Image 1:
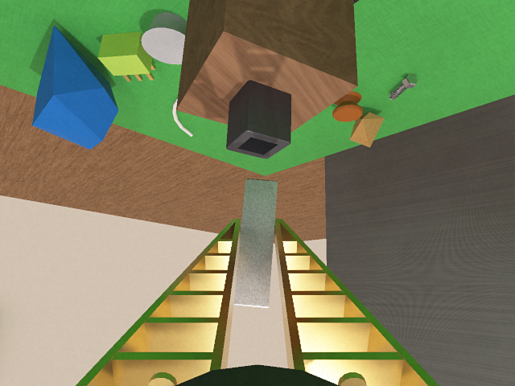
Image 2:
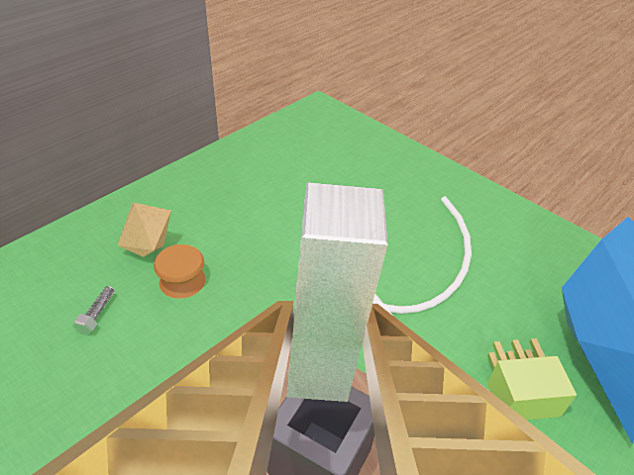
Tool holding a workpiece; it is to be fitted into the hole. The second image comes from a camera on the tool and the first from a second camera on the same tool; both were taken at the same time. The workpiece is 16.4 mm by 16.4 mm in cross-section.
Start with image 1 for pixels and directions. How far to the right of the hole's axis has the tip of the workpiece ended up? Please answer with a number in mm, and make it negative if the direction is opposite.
3
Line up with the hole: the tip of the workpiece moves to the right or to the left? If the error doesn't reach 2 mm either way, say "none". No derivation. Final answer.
left
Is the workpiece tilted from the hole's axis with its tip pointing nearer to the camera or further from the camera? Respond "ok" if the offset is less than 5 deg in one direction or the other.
ok
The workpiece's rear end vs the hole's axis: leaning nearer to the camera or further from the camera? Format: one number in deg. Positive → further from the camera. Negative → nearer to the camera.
-1
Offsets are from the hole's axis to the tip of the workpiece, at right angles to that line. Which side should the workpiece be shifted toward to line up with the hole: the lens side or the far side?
the lens side
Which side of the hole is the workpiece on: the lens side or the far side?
the far side
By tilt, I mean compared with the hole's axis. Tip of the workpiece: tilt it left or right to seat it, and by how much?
Left by 3°
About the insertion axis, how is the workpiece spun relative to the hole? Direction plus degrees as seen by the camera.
CCW 28°
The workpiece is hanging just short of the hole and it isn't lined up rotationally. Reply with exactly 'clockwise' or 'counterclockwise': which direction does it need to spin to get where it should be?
clockwise
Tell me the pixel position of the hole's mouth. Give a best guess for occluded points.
(257, 146)
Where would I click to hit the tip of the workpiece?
(261, 184)
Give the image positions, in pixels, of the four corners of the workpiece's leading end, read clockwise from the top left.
(246, 178), (276, 180), (275, 190), (247, 187)
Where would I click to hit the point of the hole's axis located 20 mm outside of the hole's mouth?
(256, 181)
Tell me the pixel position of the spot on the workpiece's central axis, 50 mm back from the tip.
(253, 280)
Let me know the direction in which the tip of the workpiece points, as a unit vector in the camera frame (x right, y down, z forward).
[0.09, -0.95, 0.29]
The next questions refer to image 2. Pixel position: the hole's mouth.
(324, 416)
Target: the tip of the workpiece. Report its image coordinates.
(317, 373)
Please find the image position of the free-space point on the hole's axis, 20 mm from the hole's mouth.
(328, 381)
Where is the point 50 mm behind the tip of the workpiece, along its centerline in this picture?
(338, 251)
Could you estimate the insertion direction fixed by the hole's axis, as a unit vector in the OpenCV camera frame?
[-0.04, 0.71, 0.70]
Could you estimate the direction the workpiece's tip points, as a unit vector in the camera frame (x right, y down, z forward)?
[-0.09, 0.70, 0.70]
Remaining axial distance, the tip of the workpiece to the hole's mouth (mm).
21 mm
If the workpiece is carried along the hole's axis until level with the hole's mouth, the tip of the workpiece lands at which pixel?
(314, 410)
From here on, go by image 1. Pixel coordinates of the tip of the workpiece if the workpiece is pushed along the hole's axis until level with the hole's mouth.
(263, 148)
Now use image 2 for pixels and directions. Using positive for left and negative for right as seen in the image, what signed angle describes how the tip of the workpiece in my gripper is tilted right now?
3°
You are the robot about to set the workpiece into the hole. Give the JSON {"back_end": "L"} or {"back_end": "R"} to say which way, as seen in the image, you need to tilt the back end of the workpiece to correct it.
{"back_end": "L"}
